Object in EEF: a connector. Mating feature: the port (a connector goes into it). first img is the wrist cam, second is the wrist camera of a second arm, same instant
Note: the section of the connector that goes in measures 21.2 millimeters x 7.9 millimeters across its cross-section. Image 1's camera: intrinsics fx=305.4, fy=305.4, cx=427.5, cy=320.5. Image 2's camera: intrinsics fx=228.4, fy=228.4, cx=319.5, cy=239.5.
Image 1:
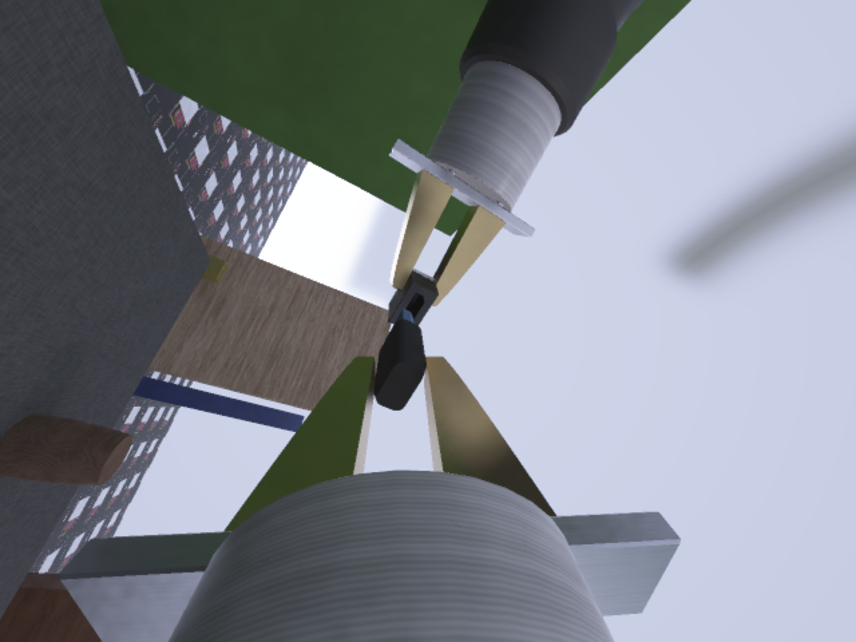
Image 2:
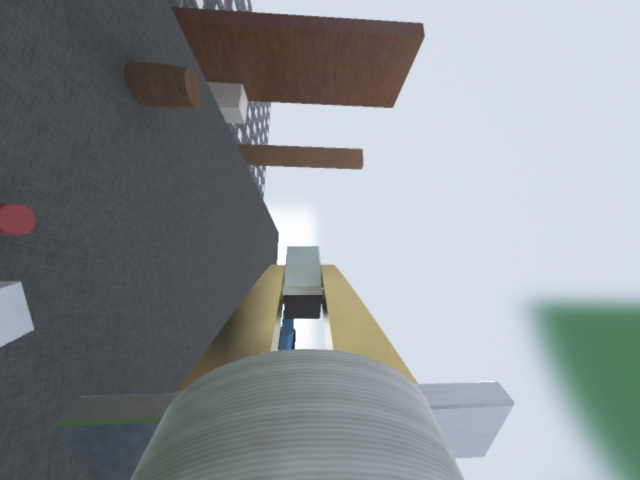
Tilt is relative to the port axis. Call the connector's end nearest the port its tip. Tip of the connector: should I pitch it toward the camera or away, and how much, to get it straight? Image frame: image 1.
Toward, 10°
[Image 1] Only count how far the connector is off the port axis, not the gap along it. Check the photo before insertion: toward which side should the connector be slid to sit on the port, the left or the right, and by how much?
The right, 8 mm
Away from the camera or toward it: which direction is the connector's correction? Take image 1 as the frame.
Away from the camera.
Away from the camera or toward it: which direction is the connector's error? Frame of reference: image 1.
Toward the camera.
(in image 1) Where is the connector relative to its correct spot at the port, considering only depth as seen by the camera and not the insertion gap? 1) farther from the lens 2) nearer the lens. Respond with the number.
2
